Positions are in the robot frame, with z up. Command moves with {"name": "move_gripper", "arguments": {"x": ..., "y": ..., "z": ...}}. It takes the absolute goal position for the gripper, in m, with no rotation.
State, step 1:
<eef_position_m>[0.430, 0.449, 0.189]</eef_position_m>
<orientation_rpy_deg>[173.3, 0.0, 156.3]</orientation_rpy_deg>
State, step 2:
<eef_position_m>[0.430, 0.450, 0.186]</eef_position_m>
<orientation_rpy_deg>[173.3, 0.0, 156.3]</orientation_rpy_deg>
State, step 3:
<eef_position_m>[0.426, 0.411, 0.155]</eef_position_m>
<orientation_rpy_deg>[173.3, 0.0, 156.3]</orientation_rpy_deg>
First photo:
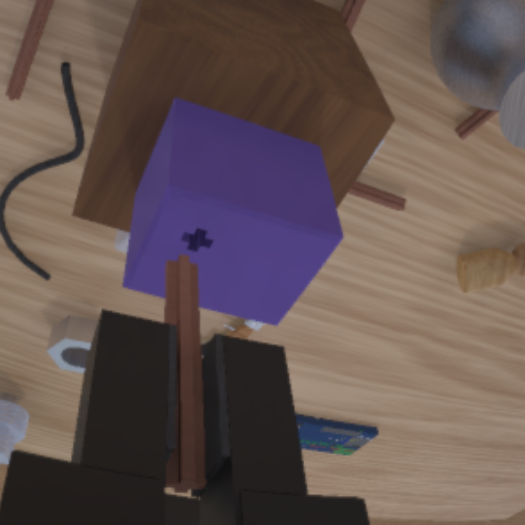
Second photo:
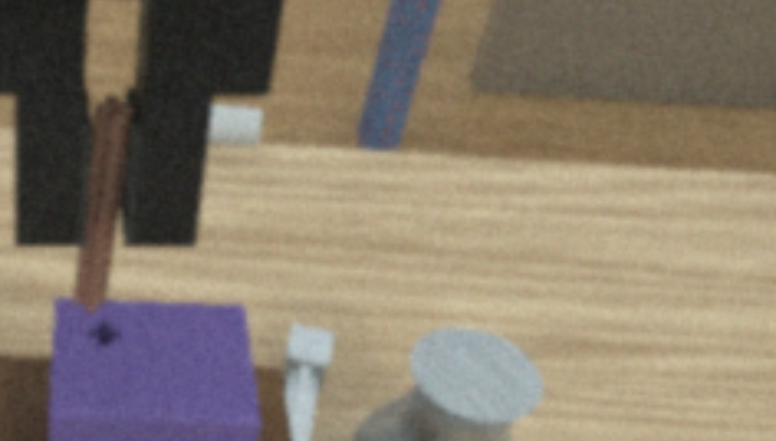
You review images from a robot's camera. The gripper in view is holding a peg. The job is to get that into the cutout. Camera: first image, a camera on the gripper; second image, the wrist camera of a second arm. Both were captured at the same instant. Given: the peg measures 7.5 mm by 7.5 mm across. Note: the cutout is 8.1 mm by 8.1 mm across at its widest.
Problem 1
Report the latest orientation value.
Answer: [173.3, 0.0, 156.3]

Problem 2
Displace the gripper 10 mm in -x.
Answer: {"name": "move_gripper", "arguments": {"x": 0.416, "y": 0.411, "z": 0.155}}

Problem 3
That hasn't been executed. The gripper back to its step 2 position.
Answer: {"name": "move_gripper", "arguments": {"x": 0.430, "y": 0.450, "z": 0.186}}

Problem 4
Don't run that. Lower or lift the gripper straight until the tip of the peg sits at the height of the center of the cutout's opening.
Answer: {"name": "move_gripper", "arguments": {"x": 0.426, "y": 0.411, "z": 0.144}}
